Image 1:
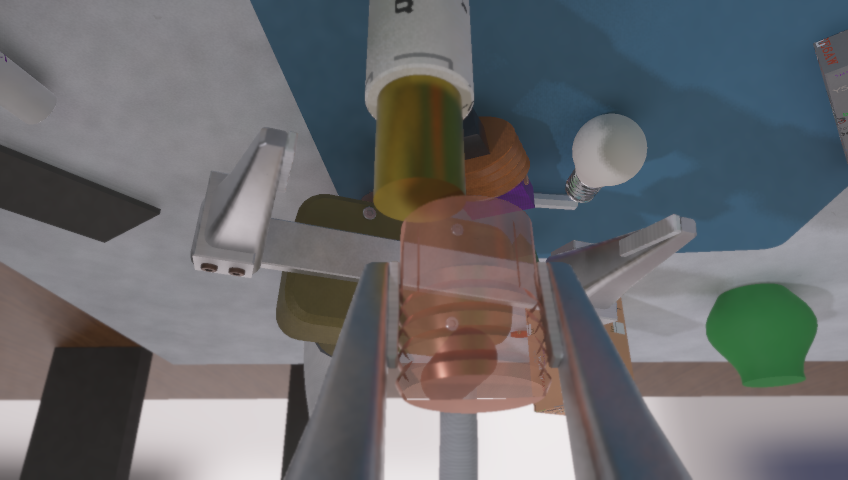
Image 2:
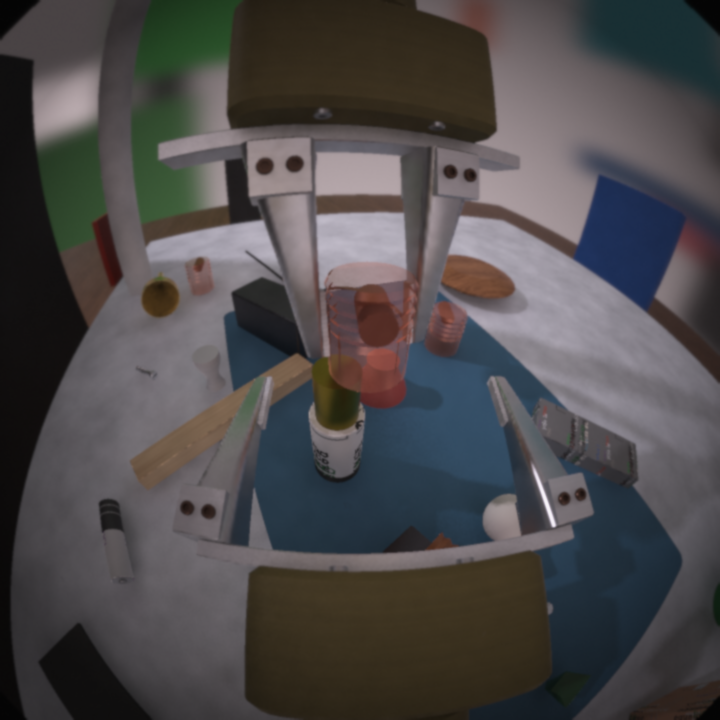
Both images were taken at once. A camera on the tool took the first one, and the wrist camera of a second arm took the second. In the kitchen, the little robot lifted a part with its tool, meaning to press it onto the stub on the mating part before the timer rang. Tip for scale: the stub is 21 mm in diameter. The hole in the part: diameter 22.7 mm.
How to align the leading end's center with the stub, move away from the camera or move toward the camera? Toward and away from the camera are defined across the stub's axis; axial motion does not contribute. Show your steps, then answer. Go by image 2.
Image 2: leading end at [367, 367], stub at [337, 370]
Image 1: leading end at [466, 231], stub at [419, 201]
Let g be the gap along the axis, d the offset away from image 2's camera, and s the offset to the right in image 2
s ≈ 12.1 mm
In image 2 it looks 1.4 mm out along the axis: 0.73 g + 0.68 d - 0.05 s = 1.4
In image 1 it looks 6.9 mm out along the axis: 0.88 g - 0.46 d + 0.16 s = 6.9
Solving: g = 4.6 mm, d = -2.0 mm
Final answer: Away

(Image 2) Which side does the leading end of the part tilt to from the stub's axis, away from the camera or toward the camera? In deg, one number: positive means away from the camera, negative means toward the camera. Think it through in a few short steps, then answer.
Leading end at [367, 367]
30 mm back along its center line: [370, 298]
If it were straight, that would be at [373, 301]
The difference has a component of 3.3 px away from the camera
At about 1.45 px/mm, that's 3.3 / 1.45 = 2.3 mm
Its rear end leans asin(2.3 / 30) = 4° that way, so its leading end points toward the camera
Final answer: -4

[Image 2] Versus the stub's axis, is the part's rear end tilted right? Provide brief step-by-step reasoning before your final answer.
Leading end at [367, 367]
30 mm back along its center line: [370, 298]
If it were straight, that would be at [373, 301]
The difference has a component of 2.7 px left
At about 2.95 px/mm, that's 2.7 / 2.95 = 0.9 mm
Its rear end leans asin(0.9 / 30) = 2° that way, so its leading end points right
Final answer: No

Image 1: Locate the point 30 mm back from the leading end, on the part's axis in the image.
[471, 355]

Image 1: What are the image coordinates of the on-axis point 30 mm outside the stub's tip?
[420, 330]

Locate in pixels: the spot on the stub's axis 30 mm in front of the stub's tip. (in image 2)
[337, 307]

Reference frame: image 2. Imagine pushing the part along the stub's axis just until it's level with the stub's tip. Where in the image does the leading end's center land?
[366, 375]

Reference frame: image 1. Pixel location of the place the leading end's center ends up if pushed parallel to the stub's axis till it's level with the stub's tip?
[465, 213]
